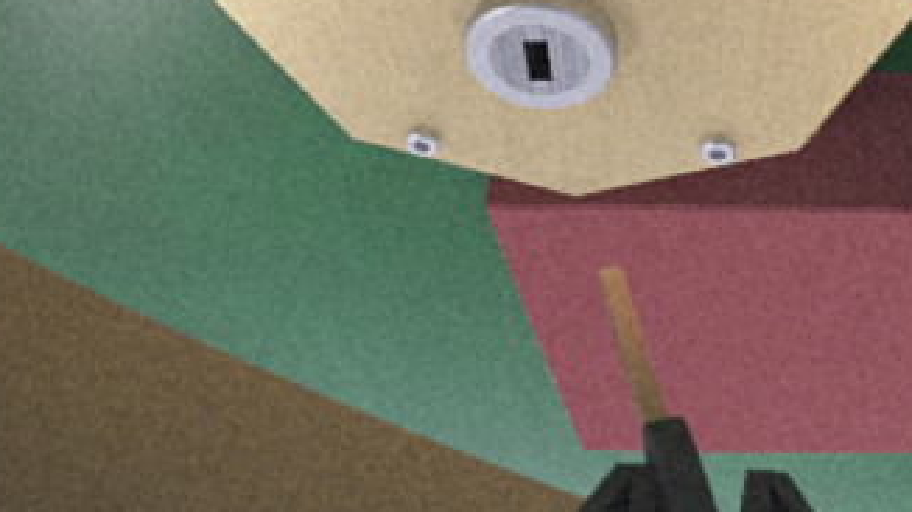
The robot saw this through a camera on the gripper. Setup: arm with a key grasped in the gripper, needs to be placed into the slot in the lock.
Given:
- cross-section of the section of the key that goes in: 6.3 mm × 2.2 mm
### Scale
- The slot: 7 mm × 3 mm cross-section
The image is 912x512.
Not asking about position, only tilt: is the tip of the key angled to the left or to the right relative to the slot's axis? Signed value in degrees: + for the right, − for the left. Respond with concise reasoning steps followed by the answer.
Tip at [608, 273]
20 mm back along its center line: [655, 429]
If it were straight, that would be at [593, 448]
The difference has a component of 56.6 px to the right
At about 10.17 px/mm, that's 56.6 / 10.17 = 5.6 mm
Its rear end leans asin(5.6 / 20) = 16° that way, so its tip points to the left
=> -16
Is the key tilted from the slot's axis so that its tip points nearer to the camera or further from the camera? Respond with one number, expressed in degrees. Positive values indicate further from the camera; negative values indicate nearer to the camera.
+12
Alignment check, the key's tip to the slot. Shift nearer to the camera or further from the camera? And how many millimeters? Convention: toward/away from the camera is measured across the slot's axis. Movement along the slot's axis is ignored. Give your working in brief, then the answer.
Tip at [608, 273], slot at [538, 61]
Gap along the axis ≈ 24.9 mm
Pushed straight in, it lands at [627, 96]
Its miss has a component of 22.6 px further from the camera
Scale that way ≈ 5.47 px/mm
Offset = 22.6 / 5.47 = 4.1 mm
=> Nearer, 4.1 mm
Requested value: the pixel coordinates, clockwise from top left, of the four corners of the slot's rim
[522, 40], [547, 40], [553, 81], [529, 80]
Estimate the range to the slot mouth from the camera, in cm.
12.2 cm
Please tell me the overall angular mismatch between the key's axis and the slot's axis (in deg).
20 degrees
